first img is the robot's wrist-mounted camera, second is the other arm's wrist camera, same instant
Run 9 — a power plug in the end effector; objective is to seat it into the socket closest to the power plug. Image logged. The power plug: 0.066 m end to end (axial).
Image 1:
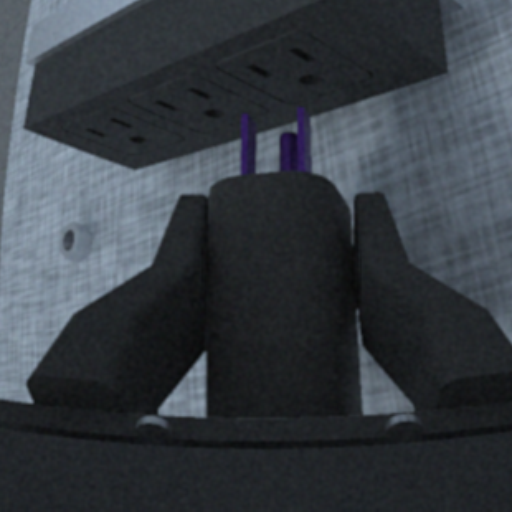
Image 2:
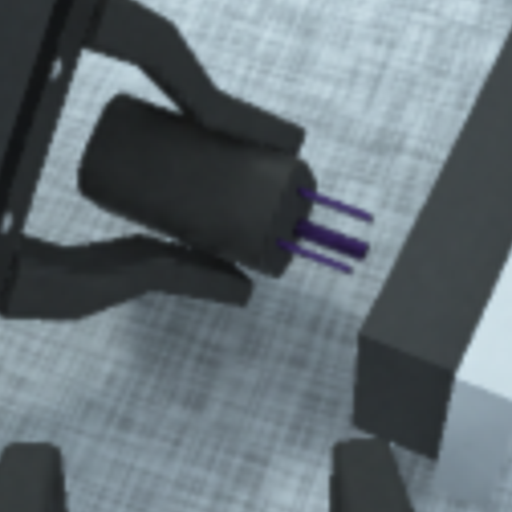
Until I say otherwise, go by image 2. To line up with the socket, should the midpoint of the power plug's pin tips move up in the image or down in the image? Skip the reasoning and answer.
down
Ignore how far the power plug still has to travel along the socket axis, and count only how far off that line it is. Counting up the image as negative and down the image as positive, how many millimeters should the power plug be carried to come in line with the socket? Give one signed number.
+3.3 mm
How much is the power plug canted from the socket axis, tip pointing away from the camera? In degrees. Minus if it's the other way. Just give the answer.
+2
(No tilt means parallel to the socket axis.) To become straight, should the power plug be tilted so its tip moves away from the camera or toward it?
It should be tilted so its tip moves toward the camera.
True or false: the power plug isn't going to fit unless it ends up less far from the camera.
True
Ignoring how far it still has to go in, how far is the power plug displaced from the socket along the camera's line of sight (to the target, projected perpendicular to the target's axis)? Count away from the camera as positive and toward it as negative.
+3.3 mm
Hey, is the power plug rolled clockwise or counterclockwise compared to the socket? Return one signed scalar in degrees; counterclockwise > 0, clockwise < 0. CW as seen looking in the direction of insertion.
-24
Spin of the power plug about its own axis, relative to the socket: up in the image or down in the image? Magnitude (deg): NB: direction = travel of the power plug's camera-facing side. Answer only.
24° down
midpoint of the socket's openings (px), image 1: (294, 71)
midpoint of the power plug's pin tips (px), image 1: (282, 124)
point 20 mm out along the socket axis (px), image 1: (295, 152)
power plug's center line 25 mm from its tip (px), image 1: (283, 229)
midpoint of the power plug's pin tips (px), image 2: (364, 249)
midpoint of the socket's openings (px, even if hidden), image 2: (404, 280)
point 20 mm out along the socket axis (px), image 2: (324, 248)
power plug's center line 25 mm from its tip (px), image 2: (265, 211)
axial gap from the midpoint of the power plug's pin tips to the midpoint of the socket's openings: 11.8 mm
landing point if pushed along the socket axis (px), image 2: (412, 267)
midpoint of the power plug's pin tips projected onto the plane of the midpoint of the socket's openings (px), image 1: (283, 78)
